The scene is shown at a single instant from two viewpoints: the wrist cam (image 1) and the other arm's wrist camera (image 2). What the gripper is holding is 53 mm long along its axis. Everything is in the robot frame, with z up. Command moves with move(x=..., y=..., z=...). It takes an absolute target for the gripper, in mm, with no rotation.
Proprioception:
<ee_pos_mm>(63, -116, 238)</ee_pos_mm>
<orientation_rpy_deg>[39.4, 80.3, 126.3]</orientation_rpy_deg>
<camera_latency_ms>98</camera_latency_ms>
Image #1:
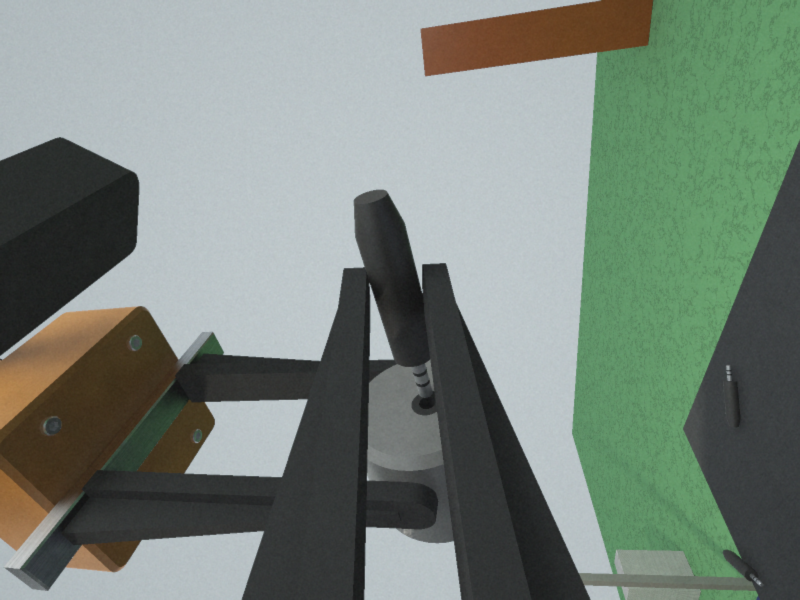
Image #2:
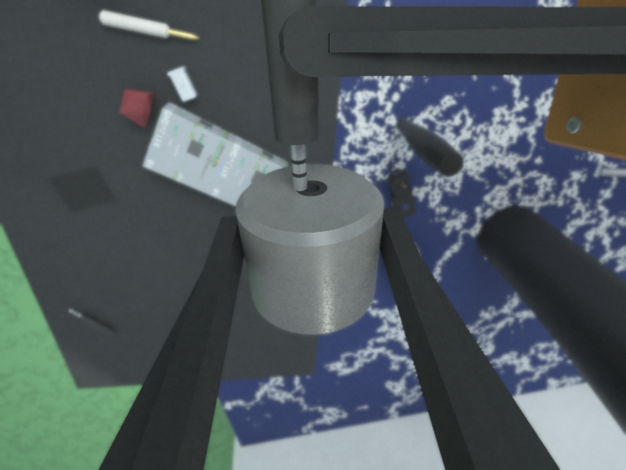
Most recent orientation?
[39.4, 80.3, 126.3]
